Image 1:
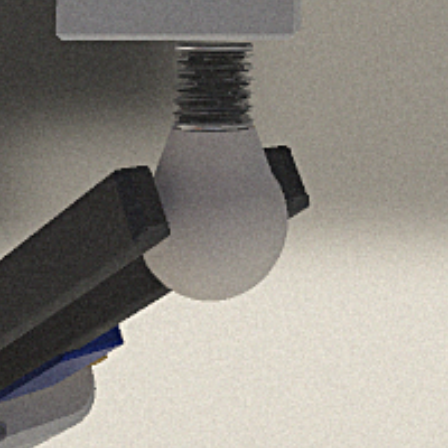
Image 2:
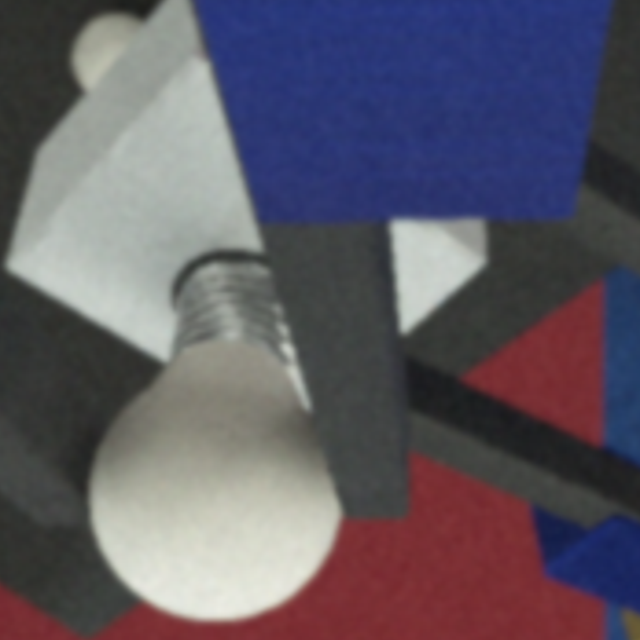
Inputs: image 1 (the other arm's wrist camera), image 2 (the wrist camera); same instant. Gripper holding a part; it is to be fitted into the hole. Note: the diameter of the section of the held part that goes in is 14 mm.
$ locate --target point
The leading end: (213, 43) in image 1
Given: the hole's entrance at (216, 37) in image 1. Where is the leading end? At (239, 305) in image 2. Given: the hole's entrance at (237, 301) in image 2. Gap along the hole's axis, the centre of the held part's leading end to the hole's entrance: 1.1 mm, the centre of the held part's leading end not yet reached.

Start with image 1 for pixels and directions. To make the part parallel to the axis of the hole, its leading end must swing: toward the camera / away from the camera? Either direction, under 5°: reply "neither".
neither
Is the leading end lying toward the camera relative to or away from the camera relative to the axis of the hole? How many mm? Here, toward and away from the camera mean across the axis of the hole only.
0.0 mm
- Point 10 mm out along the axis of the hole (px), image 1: (216, 96)
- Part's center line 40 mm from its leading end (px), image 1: (212, 284)
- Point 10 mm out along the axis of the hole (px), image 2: (230, 359)
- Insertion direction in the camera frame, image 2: [0.00, -0.72, 0.70]
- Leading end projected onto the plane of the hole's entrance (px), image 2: (240, 299)
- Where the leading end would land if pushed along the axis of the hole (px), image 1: (214, 37)
